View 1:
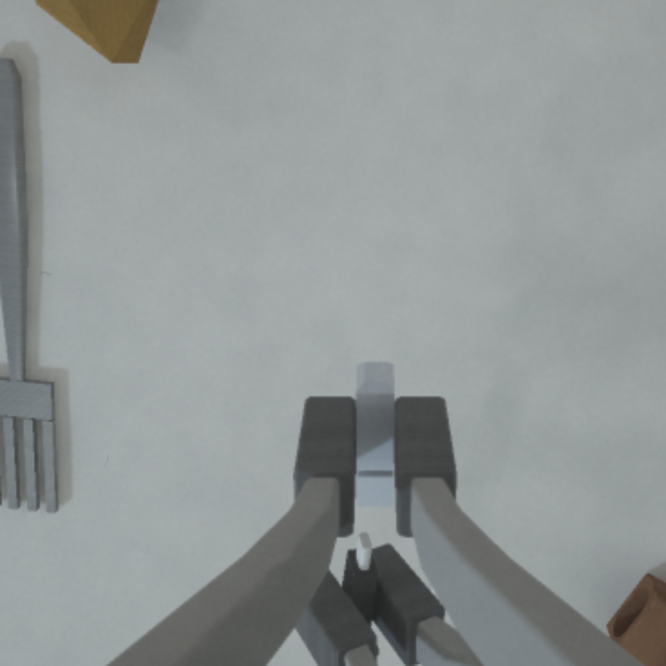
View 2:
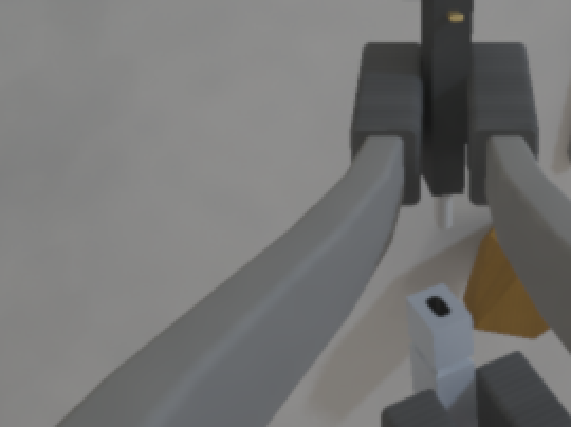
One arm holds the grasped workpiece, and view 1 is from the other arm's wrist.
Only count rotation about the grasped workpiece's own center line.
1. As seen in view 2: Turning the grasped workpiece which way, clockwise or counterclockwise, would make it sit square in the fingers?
Clockwise

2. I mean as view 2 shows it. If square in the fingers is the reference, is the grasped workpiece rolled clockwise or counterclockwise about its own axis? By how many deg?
Counterclockwise, 14°
